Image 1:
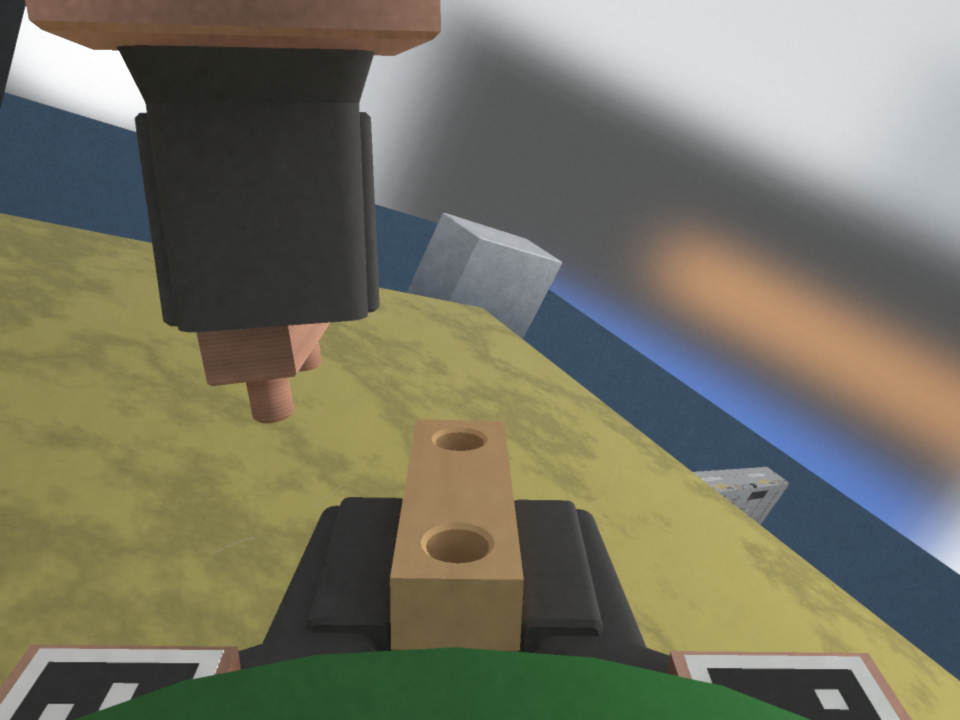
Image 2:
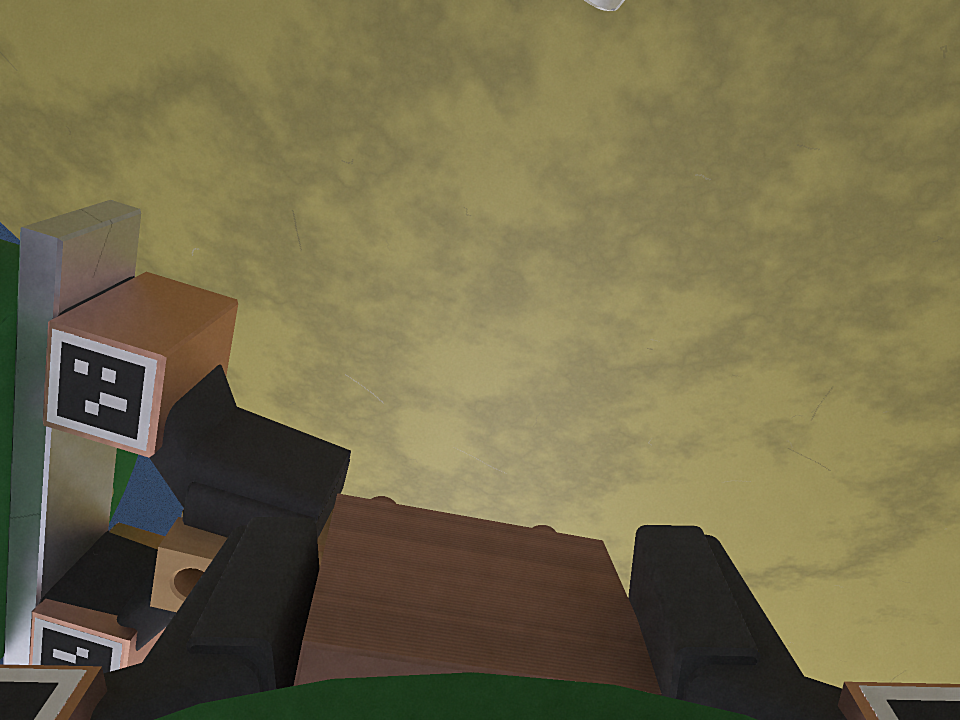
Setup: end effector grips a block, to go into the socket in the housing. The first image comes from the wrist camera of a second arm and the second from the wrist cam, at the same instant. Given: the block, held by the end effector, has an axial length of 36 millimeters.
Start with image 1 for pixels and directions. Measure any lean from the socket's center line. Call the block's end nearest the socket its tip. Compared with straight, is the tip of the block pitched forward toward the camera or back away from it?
The tip is pitched forward toward the camera.

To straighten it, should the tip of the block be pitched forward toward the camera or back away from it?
The tip should be pitched back away from the camera.

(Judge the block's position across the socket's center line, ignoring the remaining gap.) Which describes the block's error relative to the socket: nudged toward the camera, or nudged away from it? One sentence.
It's nudged away from the camera.

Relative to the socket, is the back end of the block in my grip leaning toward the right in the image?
No

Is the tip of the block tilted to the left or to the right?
The tip is tilted to the right.

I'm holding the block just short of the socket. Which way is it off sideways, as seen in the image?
Left.

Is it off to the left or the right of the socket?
left
